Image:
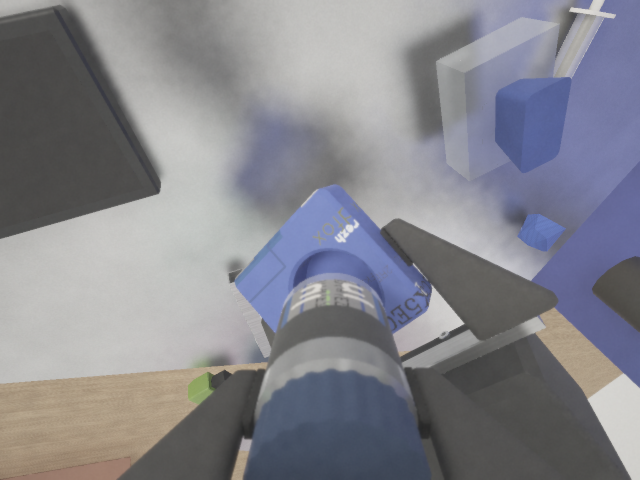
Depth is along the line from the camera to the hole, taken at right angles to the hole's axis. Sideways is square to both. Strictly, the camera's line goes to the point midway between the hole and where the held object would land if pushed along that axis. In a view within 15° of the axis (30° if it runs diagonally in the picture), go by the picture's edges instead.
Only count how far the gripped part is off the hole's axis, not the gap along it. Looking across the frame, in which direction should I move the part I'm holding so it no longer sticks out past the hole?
To the left.
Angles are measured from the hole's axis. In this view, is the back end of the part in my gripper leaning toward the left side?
No
